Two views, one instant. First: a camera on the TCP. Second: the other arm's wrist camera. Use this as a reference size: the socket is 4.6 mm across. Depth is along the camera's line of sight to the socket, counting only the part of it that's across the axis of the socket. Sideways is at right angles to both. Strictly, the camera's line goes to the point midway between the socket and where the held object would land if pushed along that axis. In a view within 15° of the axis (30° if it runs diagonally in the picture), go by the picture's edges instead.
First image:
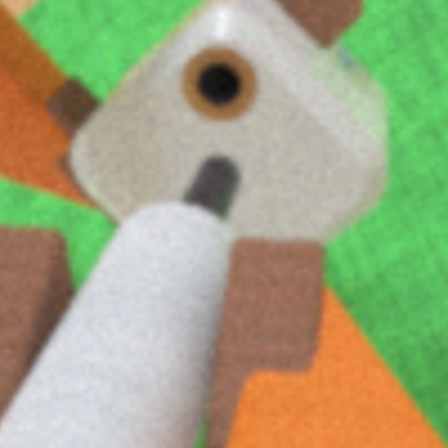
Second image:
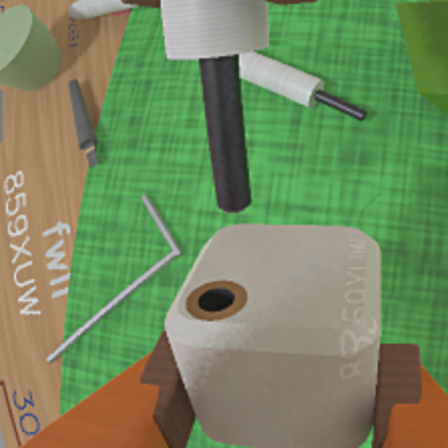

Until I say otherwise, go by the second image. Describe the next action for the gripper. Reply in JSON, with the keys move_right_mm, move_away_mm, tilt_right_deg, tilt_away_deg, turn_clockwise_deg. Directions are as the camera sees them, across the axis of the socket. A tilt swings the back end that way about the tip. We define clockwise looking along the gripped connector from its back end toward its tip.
{"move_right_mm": -4.0, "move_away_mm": -3.6, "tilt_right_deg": 0, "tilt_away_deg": 1, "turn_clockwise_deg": 0}
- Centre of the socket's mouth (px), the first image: (219, 84)
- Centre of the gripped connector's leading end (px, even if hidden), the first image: (220, 173)
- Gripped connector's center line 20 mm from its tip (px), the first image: (172, 280)
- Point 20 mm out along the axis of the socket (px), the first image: (179, 161)
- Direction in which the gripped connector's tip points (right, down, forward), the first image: [0.14, -0.33, 0.93]
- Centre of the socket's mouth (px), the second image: (216, 299)
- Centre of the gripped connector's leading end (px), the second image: (235, 207)
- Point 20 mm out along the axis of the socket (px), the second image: (186, 137)
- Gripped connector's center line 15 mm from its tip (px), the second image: (220, 78)
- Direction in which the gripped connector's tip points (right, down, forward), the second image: [0.01, 0.79, 0.61]
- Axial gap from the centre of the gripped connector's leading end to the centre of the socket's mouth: 9.8 mm
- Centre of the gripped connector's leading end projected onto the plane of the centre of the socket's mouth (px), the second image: (245, 276)
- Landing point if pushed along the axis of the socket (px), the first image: (235, 135)
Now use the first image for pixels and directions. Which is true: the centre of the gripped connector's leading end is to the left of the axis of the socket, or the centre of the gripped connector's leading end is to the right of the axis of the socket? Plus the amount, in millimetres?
3.5 mm right
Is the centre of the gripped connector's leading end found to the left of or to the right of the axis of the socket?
Right
